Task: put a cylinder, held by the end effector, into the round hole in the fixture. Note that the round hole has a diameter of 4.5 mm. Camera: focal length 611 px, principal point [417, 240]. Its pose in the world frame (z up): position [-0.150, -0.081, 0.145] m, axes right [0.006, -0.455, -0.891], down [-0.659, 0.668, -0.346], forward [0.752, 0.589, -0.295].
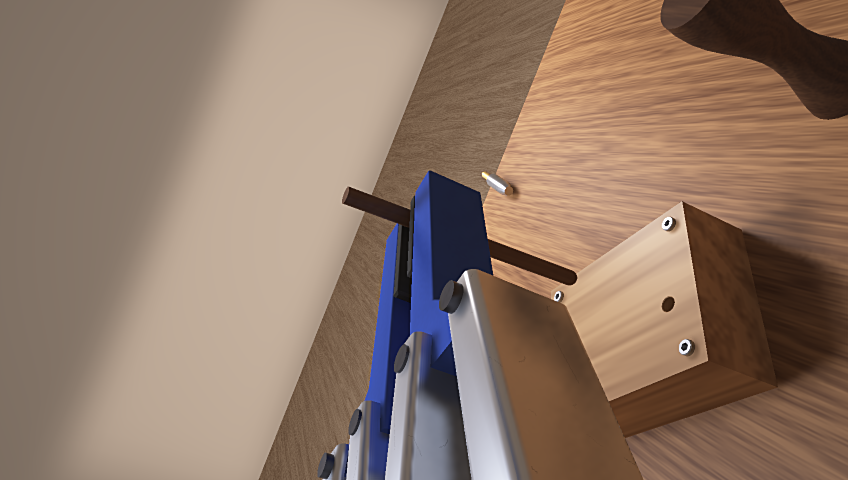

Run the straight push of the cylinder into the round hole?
Not yet. Tilt the cylinder's back end 4° away from the camera, pivoting on its leading end. Move the cylinder 3.3 mm up in the image and 6.8 mm away from the camera. Then push it straight in.
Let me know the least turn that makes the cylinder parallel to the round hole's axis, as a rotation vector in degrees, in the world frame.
[-1, 4, 0]
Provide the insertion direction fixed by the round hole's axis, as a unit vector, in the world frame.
[0.00, 0.00, -1.00]
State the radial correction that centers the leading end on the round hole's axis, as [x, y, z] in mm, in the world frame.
[7.5, 1.2, 0.0]
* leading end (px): [575, 279]
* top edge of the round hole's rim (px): [671, 296]
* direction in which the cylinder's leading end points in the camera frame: [0.88, 0.31, 0.35]
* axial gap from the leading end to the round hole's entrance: 34.9 mm
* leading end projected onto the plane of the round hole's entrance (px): [679, 321]
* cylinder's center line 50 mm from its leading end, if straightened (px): [399, 209]
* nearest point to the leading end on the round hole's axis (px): [567, 262]
